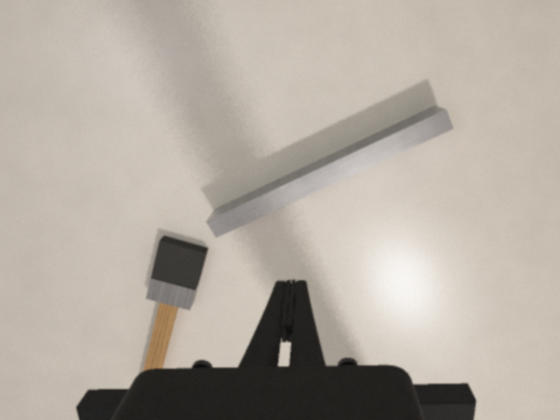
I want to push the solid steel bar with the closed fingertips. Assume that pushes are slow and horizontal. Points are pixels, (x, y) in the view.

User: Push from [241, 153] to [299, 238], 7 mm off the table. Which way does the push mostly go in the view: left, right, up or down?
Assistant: down

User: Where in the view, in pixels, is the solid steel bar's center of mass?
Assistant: [325, 171]

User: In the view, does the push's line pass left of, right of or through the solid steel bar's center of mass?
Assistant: Left of it

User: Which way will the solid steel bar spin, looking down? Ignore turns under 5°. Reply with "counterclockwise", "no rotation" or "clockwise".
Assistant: counterclockwise
